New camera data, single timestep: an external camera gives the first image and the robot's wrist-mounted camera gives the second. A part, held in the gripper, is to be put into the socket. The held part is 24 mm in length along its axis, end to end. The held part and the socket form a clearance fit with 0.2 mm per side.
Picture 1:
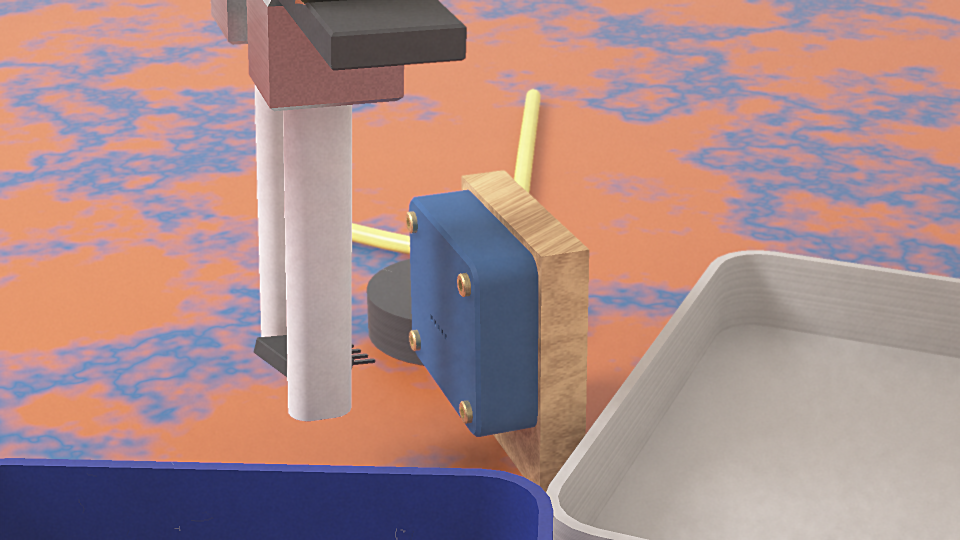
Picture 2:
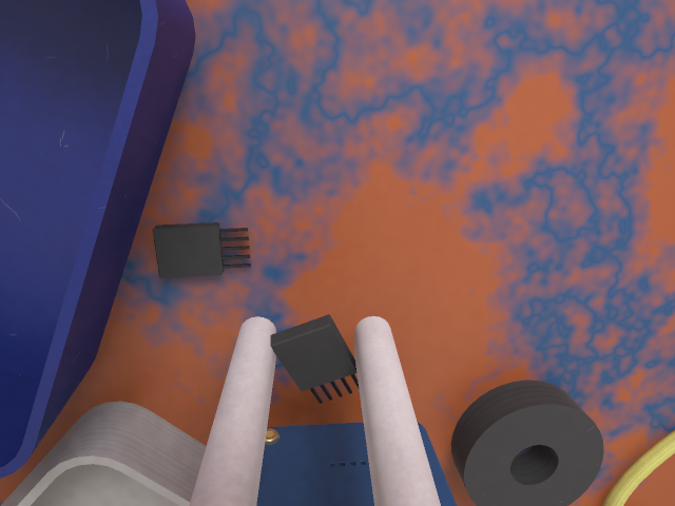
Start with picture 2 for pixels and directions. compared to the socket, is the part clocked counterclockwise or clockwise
clockwise

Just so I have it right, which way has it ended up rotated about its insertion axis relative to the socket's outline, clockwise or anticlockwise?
Clockwise

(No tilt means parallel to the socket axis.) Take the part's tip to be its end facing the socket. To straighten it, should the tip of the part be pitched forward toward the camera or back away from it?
The tip should be pitched forward toward the camera.

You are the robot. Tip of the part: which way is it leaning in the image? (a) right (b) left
a

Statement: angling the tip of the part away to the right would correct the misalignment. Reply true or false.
false

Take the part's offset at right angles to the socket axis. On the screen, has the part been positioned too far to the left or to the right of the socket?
It has been positioned too far to the left.

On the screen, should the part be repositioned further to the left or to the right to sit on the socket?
It should be repositioned further to the right.

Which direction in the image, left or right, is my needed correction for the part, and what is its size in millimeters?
Right, 3.2 mm

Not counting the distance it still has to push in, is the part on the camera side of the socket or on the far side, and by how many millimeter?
On the far side, 0.7 mm.

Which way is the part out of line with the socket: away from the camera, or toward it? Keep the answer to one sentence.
It is out of line away from the camera.

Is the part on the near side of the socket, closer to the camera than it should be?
No
